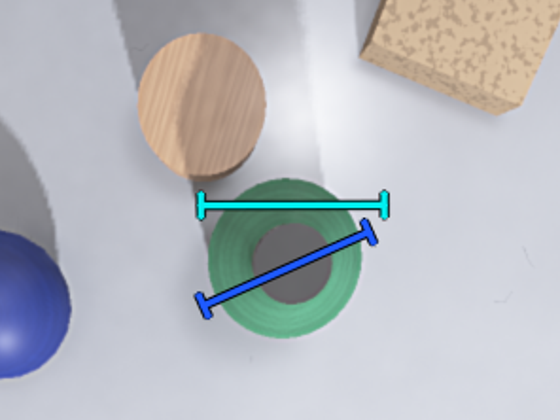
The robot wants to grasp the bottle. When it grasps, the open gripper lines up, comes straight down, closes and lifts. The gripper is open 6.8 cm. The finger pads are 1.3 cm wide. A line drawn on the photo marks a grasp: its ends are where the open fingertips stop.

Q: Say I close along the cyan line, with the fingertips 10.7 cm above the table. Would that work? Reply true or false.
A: false
